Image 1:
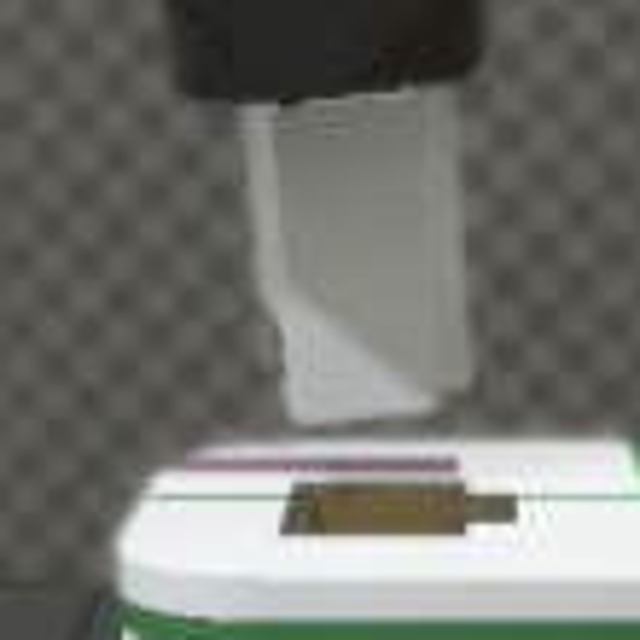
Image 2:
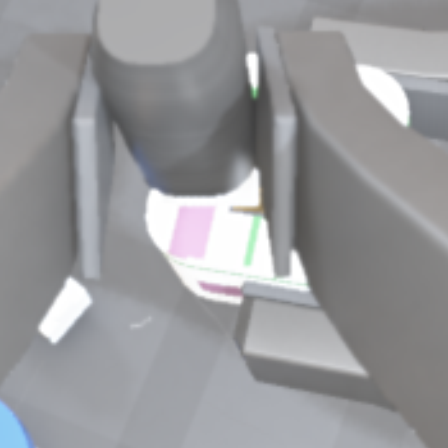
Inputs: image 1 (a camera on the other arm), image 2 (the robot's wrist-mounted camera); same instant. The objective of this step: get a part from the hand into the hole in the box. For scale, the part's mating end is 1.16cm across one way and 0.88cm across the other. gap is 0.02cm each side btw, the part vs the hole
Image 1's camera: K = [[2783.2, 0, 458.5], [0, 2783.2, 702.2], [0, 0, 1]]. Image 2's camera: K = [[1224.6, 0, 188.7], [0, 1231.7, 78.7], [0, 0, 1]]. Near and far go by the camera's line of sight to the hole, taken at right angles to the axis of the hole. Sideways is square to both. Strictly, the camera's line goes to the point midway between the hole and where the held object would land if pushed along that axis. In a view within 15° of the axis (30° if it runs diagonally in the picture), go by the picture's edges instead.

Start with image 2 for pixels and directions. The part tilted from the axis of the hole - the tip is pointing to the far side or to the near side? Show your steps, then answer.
If it were straight, the part would be seen about 26° from end-on
It's seen about 19° from end-on
Its back end leans 26 - 19 = 7° to the near side, so its tip points to the far side
Answer: Far side
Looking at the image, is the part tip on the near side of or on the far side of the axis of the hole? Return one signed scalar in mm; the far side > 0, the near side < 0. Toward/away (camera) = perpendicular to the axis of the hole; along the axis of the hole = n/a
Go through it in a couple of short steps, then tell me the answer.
Image 2: tip at (210, 179), hole at (284, 189)
Image 1: tip at (349, 391), hole at (377, 508)
Let g be the gap along the axis, d the offset away from image 2's camera, and s the offset to the right in image 2
s ≈ -7.9 mm
In image 2 it looks 4.4 mm out along the axis: 0.4 g + 0.91 d + 0.06 s = 4.4
In image 1 it looks 5.6 mm out along the axis: 0.98 g + 0.11 d - 0.16 s = 5.6
Solving: g = 4.0 mm, d = 3.6 mm
Answer: 3.6
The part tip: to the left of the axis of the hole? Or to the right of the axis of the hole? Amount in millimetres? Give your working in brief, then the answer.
Tip at (210, 179), hole at (284, 189)
Gap along the axis ≈ 4.0 mm
Pushed straight in, it lands at (217, 191)
Its miss has a component of 62.6 px left
Scale that way ≈ 7.91 px/mm
Offset = 62.6 / 7.91 = 7.9 mm
Answer: 7.9 mm left
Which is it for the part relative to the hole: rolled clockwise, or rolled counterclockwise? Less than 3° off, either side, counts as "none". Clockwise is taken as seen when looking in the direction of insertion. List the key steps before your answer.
Across its tip, its midline runs from (164, 180) to (257, 179)
Matched to the hole, that would run from (165, 171) to (256, 187)
So it's rolled about 11° counterclockwise
Answer: Counterclockwise
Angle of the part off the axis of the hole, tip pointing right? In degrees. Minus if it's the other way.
-4
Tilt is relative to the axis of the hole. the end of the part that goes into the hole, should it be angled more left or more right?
right
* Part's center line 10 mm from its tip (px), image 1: (333, 183)
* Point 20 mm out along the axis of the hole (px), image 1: (373, 55)
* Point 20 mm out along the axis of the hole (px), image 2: (258, 121)
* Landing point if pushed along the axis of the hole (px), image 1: (350, 473)
